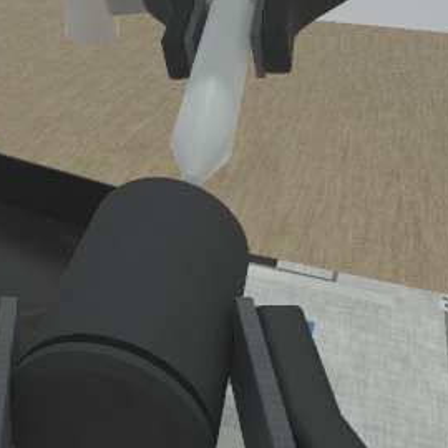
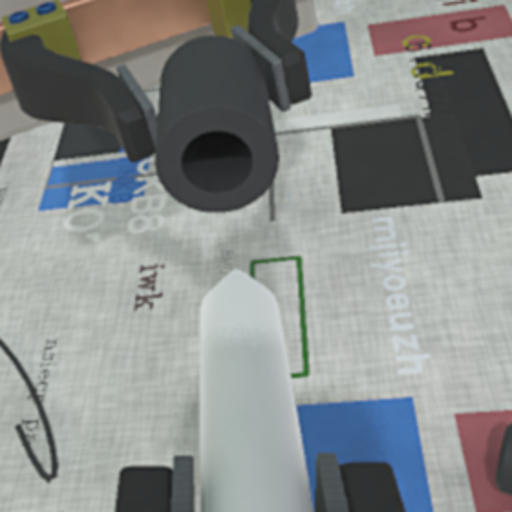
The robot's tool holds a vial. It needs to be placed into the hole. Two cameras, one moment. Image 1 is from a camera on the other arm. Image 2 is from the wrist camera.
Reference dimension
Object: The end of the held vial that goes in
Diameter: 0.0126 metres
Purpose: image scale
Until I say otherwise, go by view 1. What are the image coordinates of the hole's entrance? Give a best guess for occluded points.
[168, 245]

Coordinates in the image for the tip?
[192, 181]

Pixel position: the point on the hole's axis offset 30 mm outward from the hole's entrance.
[200, 151]

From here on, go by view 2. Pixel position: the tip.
[236, 278]

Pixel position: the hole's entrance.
[217, 162]

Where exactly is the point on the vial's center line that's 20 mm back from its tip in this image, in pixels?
[242, 345]

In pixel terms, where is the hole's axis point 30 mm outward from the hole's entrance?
[222, 252]

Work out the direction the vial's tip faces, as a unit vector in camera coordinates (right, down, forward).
[0.01, -0.35, 0.94]

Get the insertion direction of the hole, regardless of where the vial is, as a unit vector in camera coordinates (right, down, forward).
[0.00, -0.48, 0.88]

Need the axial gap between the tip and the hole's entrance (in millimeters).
29 mm

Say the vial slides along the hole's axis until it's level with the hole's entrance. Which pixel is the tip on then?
[229, 187]

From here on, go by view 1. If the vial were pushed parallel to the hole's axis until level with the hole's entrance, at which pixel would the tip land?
[160, 276]

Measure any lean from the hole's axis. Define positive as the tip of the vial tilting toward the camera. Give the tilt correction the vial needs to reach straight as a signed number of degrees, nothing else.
8

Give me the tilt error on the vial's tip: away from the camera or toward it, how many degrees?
Away from the camera, 8°

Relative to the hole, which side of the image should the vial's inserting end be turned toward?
Left

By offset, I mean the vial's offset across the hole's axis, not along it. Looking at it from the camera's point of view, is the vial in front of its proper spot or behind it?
behind

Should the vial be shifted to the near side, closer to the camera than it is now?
Yes

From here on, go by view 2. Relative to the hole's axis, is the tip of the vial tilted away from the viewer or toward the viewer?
away

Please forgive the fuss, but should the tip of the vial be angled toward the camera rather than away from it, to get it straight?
Yes
